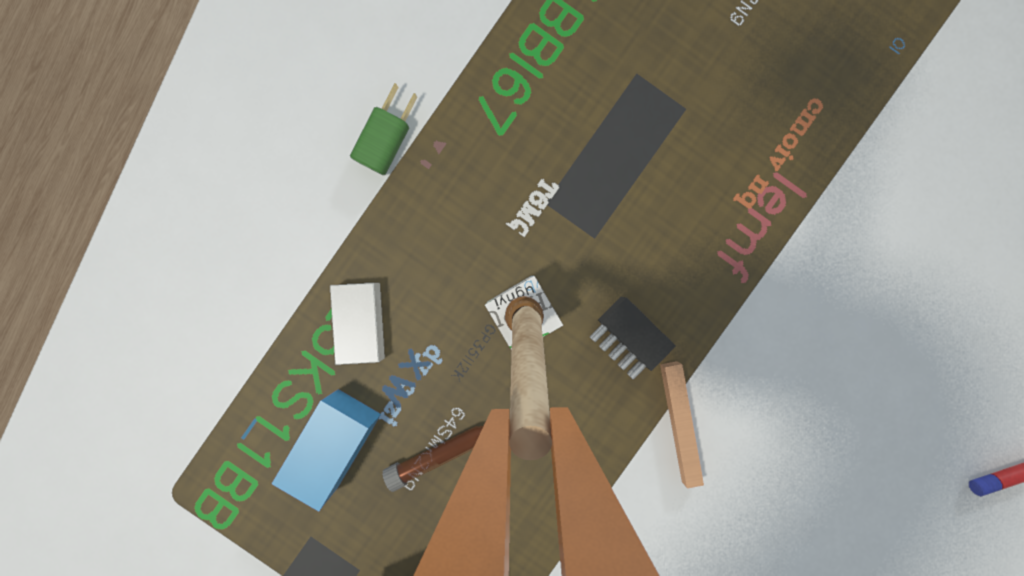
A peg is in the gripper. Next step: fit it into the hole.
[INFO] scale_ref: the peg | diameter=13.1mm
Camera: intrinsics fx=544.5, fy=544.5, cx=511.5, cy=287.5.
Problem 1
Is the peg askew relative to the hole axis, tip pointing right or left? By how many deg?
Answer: right, 1 degree
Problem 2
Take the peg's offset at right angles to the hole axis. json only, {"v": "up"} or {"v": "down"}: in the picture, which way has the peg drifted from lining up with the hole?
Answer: {"v": "up"}
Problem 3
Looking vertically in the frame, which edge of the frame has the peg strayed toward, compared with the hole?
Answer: The top edge
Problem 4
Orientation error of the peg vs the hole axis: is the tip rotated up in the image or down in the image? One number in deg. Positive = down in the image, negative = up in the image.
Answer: -21
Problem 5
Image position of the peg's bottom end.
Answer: [526, 314]
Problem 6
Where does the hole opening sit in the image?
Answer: [525, 319]
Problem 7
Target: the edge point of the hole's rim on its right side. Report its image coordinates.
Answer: [538, 319]
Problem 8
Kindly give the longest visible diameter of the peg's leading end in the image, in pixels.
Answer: 18 px
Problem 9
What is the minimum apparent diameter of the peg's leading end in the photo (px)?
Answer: 16 px
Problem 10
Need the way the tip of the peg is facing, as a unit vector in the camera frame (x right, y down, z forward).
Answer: [0.01, -0.39, 0.92]
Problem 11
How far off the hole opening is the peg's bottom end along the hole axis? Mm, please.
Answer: Can't tell exactly when looking along the axis: probably 8 to 36 mm. A side view would help.
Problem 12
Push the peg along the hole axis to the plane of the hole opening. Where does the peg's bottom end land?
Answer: [525, 311]
